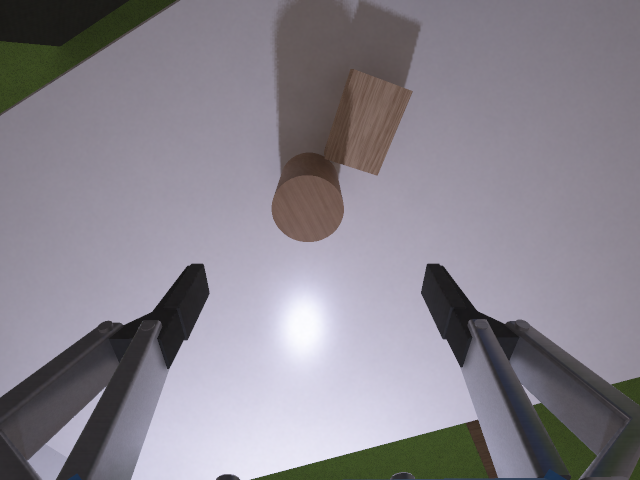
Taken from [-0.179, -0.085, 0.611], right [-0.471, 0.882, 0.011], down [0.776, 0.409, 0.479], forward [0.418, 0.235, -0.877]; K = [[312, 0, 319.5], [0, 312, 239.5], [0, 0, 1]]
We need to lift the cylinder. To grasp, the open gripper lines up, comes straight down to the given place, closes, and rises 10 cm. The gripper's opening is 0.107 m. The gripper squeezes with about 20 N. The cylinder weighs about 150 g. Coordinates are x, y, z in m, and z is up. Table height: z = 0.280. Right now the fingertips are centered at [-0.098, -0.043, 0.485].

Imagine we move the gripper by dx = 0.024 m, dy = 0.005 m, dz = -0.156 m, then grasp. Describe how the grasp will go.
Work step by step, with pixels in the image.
Open fingertips: [253, 203] and [363, 203]
Their height above the table: 0.048 m
Way in: clear.
The fingers overlap it by 0.032 m from their tips.
Width at the pads: 0.062 m
Once gripped, the pads press on it head-on.
Weight: about 150 g
Center of mass: [308, 194], 0.007 m horizontally from the middle of where it's gripped
The pads can hold that.
Answer: It's held firmly, and lifts cleanly.
